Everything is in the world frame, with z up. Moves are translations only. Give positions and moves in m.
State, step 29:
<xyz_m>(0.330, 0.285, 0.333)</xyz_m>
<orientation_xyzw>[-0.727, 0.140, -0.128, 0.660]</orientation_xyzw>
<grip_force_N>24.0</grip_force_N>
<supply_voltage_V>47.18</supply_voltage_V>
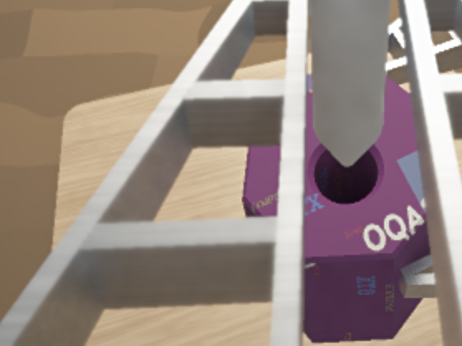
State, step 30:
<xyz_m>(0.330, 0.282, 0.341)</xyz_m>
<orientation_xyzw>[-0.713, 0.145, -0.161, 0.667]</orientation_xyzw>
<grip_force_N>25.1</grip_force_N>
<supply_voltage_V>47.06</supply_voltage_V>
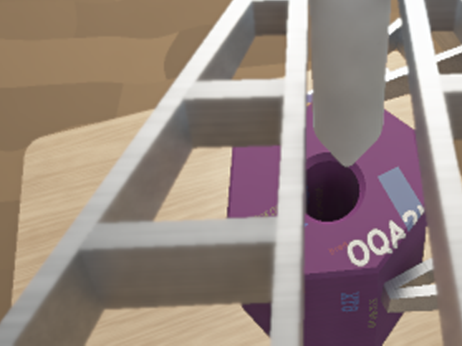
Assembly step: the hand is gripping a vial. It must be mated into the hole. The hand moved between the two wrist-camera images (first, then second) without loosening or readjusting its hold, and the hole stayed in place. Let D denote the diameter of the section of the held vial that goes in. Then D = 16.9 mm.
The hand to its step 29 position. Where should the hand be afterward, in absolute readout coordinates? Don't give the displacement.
(0.330, 0.285, 0.333)

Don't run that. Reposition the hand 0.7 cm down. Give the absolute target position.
(0.330, 0.282, 0.334)
